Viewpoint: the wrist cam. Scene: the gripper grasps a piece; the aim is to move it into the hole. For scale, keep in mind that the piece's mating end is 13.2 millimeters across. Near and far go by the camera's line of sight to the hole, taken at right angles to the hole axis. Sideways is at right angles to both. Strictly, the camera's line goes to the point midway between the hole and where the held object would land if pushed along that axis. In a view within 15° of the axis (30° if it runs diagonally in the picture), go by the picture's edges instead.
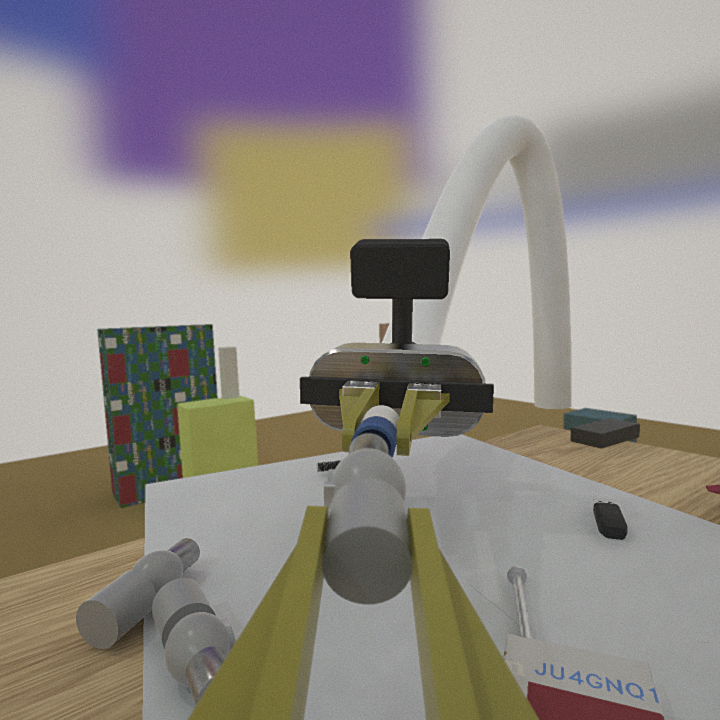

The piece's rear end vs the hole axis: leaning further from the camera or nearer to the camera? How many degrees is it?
further, 3.3 degrees

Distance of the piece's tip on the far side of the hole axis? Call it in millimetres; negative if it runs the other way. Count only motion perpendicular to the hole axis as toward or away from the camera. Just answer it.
-2

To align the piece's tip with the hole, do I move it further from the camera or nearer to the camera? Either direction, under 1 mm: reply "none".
further

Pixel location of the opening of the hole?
(372, 447)

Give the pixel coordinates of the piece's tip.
(368, 450)

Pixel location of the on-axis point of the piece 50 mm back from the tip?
(367, 544)

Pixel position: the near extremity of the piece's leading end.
(375, 434)

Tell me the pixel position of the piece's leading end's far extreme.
(362, 466)

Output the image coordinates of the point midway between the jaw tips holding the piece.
(367, 520)

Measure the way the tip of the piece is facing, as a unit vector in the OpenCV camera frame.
[0.02, -0.24, 0.97]

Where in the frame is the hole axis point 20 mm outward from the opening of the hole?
(364, 467)

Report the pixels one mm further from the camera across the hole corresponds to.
2.7

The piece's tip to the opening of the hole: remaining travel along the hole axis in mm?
12 mm

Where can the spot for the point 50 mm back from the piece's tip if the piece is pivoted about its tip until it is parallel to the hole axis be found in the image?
(339, 521)

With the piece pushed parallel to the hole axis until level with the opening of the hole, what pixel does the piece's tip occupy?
(373, 440)

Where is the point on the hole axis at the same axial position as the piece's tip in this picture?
(368, 458)
